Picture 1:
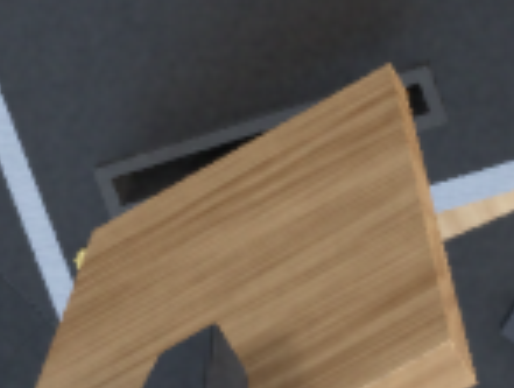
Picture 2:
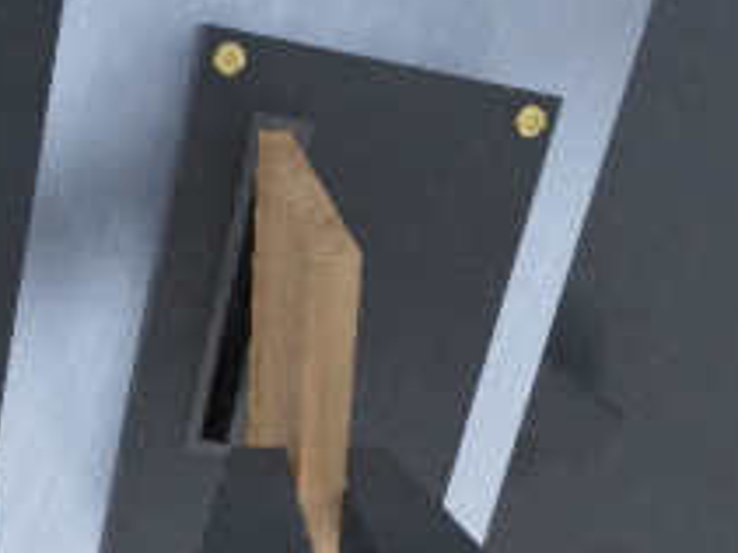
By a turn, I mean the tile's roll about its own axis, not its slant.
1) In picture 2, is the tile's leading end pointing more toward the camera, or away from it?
Away

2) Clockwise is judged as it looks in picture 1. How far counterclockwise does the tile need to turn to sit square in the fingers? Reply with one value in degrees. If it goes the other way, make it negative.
1
